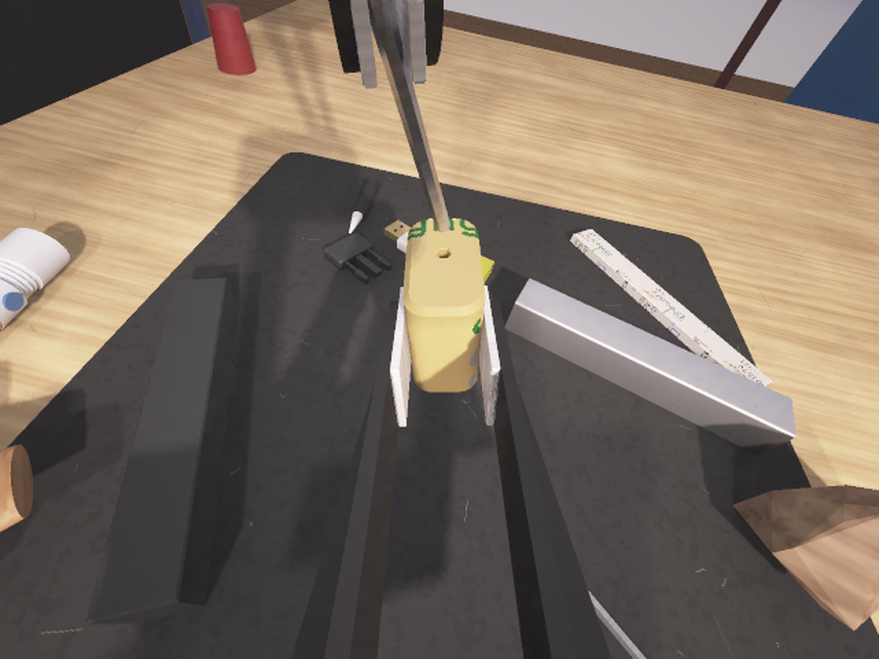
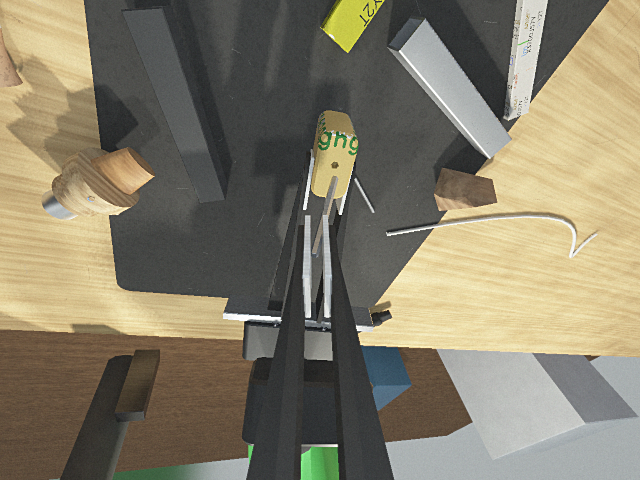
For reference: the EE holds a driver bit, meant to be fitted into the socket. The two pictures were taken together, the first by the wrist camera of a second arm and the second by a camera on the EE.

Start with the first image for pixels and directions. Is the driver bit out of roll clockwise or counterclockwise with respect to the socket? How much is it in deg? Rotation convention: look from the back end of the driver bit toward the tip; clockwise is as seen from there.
Can't tell exactly from this view: probably between 3 degrees clockwise and 33 degrees counterclockwise. A closer look or another angle would help.
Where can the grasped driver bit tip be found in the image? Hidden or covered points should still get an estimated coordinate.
[443, 227]
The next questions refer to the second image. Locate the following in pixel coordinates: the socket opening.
[334, 165]
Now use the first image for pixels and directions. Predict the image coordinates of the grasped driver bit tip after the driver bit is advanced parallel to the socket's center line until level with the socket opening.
[443, 258]
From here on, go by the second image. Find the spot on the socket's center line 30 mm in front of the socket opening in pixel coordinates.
[339, 199]
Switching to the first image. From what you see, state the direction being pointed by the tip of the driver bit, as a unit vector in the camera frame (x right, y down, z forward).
[0.21, 0.45, 0.87]
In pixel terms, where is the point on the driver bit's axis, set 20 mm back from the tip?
[421, 151]
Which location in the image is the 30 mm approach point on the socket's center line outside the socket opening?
[441, 122]
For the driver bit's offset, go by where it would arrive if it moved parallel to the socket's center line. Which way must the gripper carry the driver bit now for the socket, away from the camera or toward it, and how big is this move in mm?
Away from the camera, 2.1 mm.
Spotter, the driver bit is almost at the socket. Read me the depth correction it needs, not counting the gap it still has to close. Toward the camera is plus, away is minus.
-2.1 mm
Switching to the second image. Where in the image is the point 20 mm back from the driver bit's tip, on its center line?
[326, 208]
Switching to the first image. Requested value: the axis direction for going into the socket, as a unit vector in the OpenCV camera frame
[0.03, 0.65, 0.76]
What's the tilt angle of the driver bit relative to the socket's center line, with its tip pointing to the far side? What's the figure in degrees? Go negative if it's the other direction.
13
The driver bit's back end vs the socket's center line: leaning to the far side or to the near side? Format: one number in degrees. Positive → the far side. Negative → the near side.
-13
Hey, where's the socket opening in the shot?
[443, 252]
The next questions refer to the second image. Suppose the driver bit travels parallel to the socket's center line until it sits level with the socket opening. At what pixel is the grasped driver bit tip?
[333, 169]
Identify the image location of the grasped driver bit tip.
[334, 178]
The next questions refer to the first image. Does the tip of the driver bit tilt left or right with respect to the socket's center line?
Right
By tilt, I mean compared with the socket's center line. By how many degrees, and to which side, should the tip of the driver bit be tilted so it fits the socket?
10° to the left
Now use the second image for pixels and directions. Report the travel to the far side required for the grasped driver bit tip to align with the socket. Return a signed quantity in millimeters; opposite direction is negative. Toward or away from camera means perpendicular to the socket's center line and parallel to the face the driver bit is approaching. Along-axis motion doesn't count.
-2.0
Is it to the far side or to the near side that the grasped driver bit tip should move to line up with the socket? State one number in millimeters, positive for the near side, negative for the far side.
2.0
